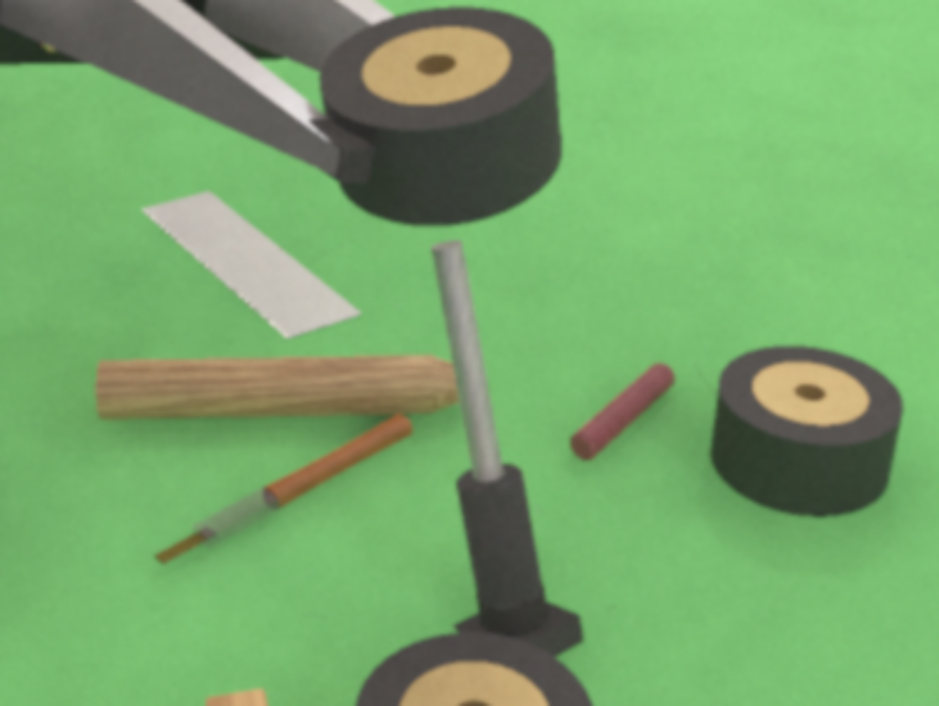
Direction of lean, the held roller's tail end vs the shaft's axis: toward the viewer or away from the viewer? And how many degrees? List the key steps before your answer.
If it were straight, the held roller would be seen about 80° from end-on
It's seen about 56° from end-on
Its tail end leans 80 - 56 = 24° toward the viewer, so its leading end points away from the viewer
=> 24 degrees toward

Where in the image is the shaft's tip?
[446, 245]

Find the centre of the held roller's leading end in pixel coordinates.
[449, 161]

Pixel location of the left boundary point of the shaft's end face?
[430, 247]

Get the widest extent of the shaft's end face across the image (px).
32

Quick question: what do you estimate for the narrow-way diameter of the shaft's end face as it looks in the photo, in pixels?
7

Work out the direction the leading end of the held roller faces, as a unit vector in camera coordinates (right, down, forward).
[0.13, 0.78, 0.62]

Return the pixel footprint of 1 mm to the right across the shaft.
5.1

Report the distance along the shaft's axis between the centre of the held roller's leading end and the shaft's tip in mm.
17.1 mm

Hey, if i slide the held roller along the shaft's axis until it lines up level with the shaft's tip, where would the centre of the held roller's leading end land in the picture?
[464, 248]

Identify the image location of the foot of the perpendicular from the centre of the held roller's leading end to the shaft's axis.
[430, 159]

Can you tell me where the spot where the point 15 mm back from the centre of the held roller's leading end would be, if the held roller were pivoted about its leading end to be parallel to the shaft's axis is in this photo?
[434, 83]
